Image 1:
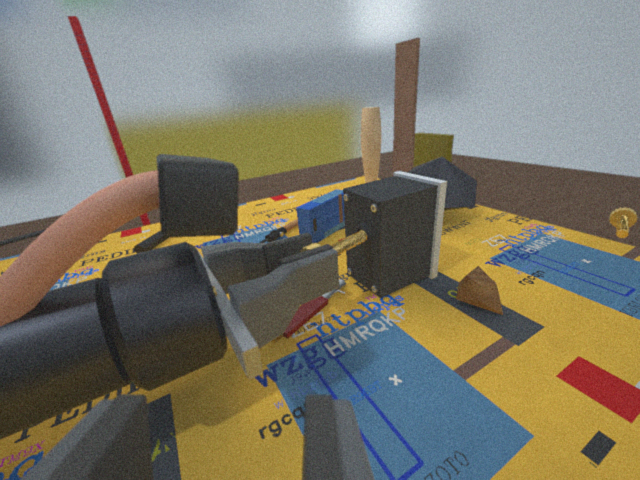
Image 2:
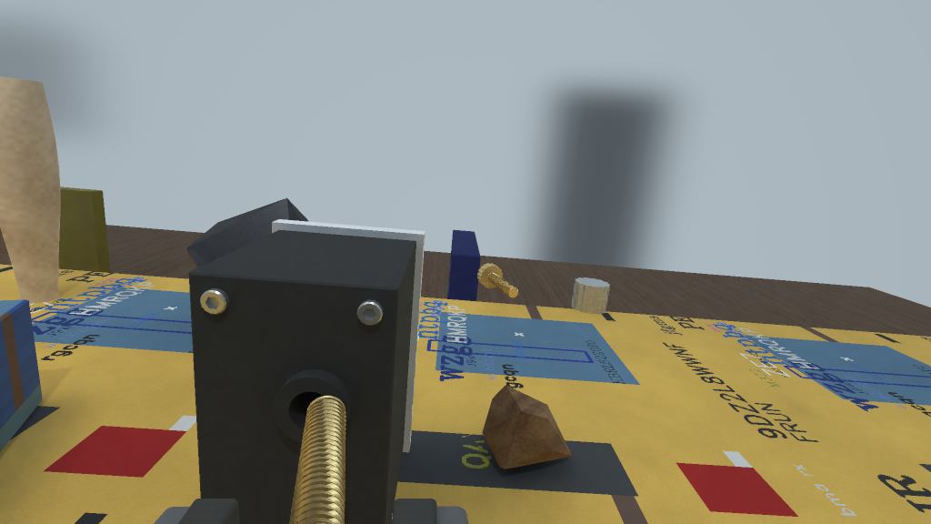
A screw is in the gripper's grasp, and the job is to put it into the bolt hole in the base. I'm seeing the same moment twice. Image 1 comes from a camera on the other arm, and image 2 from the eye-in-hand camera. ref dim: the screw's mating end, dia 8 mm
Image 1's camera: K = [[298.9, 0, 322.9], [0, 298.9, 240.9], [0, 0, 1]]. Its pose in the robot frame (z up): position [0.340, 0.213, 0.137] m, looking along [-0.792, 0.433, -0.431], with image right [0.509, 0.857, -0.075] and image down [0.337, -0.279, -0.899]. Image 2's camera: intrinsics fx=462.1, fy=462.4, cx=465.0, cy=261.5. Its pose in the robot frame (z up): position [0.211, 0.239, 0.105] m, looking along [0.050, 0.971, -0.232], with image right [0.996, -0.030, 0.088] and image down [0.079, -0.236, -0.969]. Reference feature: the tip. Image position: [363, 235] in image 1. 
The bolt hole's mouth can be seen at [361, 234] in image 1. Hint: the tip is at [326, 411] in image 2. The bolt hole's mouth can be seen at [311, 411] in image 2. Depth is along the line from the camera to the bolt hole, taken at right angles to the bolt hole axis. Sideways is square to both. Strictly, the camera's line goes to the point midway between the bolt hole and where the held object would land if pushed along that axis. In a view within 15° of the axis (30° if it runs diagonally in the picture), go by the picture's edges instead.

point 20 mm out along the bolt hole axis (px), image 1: [337, 242]
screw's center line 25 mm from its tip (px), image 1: [337, 248]
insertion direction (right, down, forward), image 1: [0.86, -0.28, 0.43]
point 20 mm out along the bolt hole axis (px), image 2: [276, 476]
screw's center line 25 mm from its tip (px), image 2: [319, 498]
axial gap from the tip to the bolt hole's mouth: 1 mm
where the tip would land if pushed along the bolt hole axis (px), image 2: [327, 409]
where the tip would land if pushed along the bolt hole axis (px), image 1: [364, 235]

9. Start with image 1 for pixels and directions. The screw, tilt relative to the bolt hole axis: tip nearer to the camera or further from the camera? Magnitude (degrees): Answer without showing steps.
further, 11°

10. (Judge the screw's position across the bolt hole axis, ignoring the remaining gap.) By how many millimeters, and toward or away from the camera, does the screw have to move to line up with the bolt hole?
3 mm away from the camera.

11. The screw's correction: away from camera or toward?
Away from the camera.

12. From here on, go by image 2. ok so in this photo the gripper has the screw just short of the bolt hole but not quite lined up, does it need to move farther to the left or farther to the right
farther to the left
